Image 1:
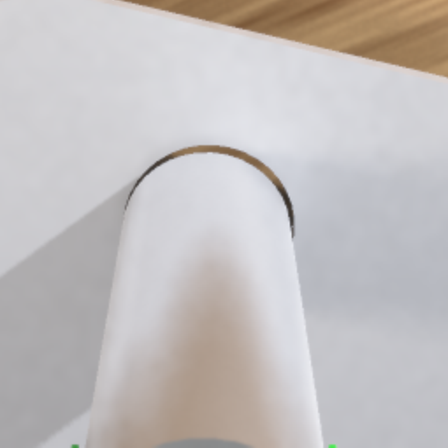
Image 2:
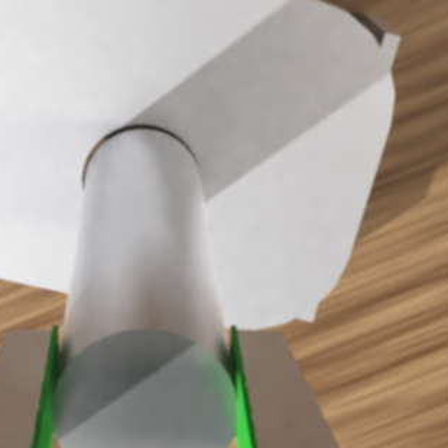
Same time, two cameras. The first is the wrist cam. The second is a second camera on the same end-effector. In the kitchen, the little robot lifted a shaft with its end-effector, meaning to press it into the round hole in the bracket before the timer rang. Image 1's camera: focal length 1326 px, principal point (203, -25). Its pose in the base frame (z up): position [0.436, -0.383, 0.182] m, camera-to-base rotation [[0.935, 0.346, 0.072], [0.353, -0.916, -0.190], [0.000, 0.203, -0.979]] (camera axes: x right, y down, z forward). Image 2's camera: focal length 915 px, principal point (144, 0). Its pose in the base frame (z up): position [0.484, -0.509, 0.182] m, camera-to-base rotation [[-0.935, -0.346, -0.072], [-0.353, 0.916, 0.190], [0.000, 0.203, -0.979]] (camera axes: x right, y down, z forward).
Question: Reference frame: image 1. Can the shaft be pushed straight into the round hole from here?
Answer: Yes. It's lined up and straight, so guide it straight in.
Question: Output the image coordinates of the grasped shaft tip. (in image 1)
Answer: (206, 231)
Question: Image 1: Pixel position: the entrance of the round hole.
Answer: (208, 226)
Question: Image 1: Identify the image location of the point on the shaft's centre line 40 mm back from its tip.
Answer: (204, 390)
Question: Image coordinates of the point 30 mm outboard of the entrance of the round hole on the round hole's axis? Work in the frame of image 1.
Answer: (209, 334)
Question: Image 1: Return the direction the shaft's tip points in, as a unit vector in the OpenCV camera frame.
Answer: [0.01, -0.20, 0.98]
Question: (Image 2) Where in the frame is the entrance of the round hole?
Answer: (141, 180)
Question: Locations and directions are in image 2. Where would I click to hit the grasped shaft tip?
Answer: (142, 184)
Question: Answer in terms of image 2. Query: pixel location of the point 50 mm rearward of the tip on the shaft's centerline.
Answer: (144, 333)
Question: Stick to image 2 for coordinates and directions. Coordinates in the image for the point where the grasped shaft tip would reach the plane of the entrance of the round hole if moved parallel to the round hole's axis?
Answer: (142, 180)
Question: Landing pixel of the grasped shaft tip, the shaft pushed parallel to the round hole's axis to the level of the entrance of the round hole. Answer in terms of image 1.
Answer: (206, 226)
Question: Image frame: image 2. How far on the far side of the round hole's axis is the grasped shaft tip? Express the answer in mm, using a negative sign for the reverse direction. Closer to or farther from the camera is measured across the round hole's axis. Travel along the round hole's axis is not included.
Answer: 0
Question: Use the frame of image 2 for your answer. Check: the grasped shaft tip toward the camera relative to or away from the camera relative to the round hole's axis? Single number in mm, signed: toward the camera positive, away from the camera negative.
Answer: 0
